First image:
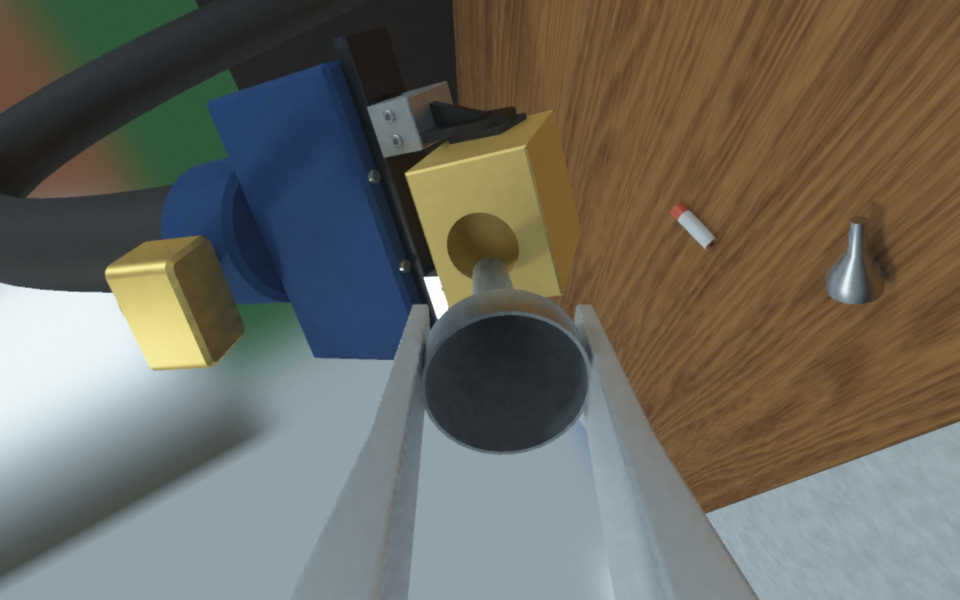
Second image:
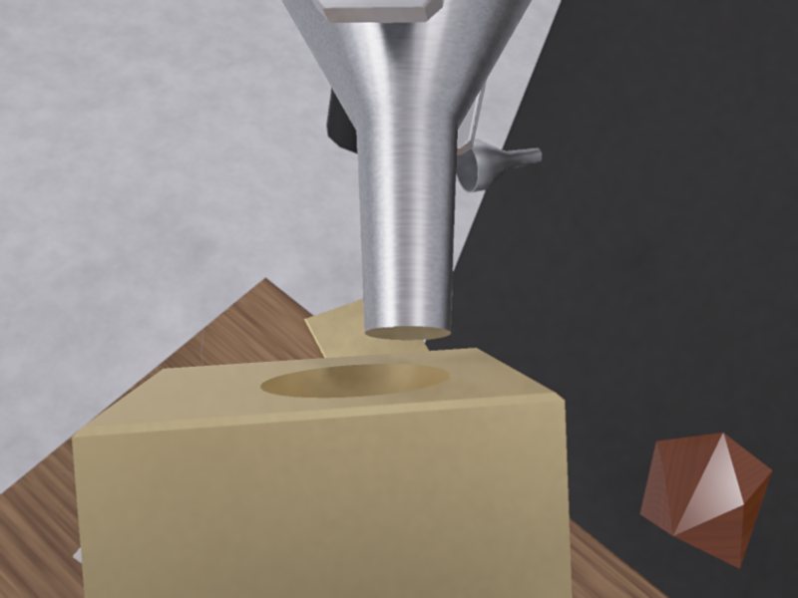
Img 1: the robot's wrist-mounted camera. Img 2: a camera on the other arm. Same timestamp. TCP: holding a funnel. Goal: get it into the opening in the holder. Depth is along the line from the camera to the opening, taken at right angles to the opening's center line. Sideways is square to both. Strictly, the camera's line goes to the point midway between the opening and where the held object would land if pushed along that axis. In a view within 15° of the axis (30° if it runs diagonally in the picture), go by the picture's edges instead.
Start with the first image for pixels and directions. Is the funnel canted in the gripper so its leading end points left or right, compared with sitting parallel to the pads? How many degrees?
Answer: left, 3 deg
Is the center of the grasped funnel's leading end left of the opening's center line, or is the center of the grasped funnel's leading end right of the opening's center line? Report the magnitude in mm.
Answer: right, 5.6 mm
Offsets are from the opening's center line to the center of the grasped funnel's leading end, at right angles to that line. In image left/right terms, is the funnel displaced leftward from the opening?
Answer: No
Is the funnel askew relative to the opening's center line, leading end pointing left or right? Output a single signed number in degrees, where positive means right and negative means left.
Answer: -14
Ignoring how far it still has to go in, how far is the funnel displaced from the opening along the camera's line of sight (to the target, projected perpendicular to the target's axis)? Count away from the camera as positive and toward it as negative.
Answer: +3.3 mm
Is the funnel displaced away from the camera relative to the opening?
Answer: Yes
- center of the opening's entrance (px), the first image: (482, 248)
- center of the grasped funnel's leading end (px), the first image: (490, 273)
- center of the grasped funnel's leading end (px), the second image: (407, 333)
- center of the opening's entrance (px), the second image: (356, 378)
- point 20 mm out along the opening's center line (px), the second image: (346, 199)
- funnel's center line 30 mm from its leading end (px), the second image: (407, 94)
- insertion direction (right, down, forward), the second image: [0.05, 1.00, 0.06]
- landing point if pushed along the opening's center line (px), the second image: (409, 372)
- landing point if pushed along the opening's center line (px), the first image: (493, 267)
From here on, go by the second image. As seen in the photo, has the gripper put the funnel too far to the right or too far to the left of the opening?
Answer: It has put it too far to the right.
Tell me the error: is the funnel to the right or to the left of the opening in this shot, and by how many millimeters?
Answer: To the right, 6.1 millimeters
